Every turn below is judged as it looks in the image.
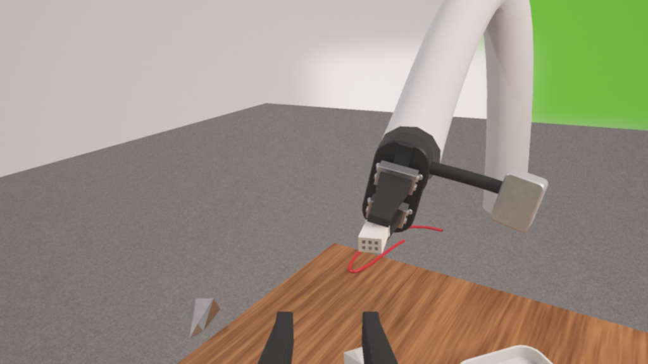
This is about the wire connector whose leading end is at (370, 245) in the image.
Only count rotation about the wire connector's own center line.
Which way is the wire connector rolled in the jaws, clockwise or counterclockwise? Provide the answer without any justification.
Counterclockwise
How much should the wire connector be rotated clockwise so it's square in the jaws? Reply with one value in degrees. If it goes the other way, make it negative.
15
